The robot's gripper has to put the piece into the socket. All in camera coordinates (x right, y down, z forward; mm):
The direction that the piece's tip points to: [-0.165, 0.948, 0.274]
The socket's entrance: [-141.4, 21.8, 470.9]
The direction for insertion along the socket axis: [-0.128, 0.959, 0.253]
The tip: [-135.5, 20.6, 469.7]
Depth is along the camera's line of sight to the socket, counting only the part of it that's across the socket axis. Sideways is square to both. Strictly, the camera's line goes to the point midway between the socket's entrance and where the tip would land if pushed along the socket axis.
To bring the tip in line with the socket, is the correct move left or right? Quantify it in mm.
Left, 5 mm

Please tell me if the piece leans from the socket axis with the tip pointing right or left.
Left

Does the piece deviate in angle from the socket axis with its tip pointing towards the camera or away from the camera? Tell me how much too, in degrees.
Away, 1.8 degrees

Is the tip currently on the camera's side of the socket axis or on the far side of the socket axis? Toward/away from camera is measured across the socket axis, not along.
Camera's side
